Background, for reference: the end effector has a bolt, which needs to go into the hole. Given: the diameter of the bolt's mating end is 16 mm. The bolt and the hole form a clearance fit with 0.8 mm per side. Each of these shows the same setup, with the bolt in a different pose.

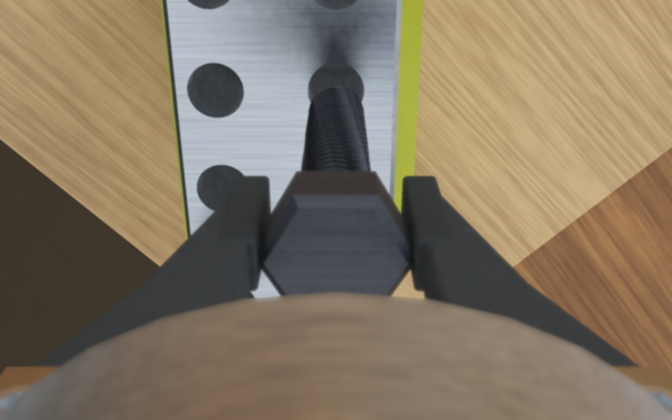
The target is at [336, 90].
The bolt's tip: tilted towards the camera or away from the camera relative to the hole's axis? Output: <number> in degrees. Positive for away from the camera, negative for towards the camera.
0
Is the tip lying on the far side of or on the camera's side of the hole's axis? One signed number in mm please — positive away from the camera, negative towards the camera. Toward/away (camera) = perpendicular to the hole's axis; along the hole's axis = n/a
0.0
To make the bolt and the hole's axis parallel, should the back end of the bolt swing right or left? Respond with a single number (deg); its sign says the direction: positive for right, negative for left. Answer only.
0
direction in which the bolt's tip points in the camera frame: [0.00, -0.44, 0.90]

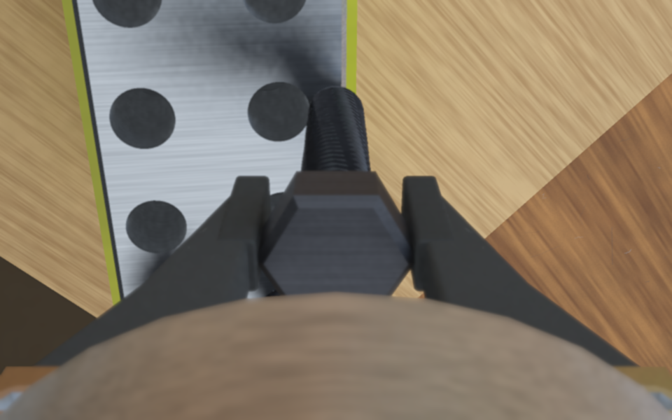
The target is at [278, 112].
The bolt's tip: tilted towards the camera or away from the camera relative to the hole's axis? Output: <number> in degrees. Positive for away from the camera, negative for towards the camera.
3
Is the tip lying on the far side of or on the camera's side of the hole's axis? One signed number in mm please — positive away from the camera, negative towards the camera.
5.5
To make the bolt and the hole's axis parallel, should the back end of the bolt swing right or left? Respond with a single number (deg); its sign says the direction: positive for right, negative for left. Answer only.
8
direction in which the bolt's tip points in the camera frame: [0.00, -0.44, 0.90]
